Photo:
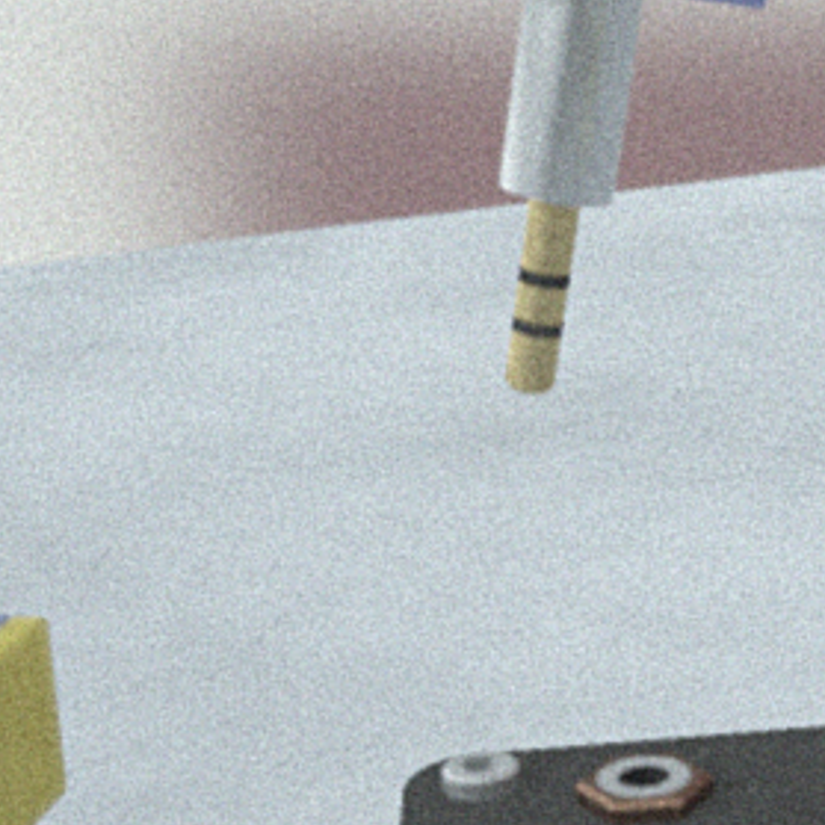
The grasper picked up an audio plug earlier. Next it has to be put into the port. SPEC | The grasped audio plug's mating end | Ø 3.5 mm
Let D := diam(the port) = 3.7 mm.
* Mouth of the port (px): (644, 776)
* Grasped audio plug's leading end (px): (528, 389)
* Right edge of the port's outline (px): (670, 774)
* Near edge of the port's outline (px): (645, 788)
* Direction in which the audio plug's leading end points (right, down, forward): [-0.19, 0.91, 0.36]
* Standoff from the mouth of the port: 25.2 mm
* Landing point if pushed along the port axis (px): (554, 720)
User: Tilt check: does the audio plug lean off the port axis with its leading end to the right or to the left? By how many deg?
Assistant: 12° left
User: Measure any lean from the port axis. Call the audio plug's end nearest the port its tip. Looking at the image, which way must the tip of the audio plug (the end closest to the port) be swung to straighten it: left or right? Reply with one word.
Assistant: right
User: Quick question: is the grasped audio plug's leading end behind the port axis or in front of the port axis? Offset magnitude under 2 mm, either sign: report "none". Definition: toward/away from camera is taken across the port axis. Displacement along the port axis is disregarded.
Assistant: Behind
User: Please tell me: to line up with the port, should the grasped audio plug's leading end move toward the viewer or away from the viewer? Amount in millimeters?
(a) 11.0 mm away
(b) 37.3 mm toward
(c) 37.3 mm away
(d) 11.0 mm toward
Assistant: d
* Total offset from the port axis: 12.5 mm
